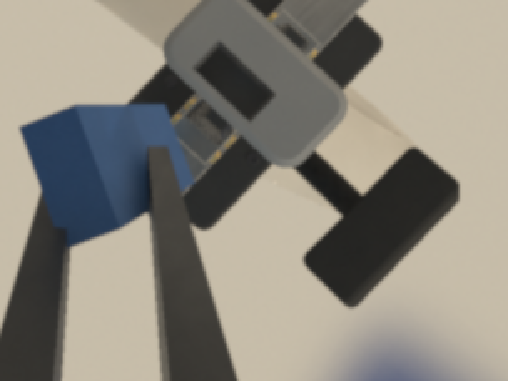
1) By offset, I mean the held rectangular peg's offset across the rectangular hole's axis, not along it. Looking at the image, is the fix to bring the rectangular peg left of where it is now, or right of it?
The fix is to bring it right.

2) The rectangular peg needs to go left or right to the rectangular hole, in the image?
Right

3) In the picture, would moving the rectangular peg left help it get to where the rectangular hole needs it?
No

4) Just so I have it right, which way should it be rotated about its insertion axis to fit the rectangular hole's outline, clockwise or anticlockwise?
Anticlockwise

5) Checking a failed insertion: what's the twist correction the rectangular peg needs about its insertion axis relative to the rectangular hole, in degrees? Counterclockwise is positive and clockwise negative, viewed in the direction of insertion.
25°

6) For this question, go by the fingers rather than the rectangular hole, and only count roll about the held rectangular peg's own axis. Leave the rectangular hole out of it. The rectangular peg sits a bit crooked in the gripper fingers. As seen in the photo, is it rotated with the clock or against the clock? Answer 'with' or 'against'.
against

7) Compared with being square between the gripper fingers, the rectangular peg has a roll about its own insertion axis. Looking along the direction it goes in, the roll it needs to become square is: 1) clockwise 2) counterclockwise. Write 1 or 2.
1

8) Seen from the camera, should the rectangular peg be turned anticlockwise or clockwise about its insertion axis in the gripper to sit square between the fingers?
Clockwise

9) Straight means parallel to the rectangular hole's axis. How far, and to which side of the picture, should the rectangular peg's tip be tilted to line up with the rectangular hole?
7° to the left

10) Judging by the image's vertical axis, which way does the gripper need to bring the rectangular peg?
Up
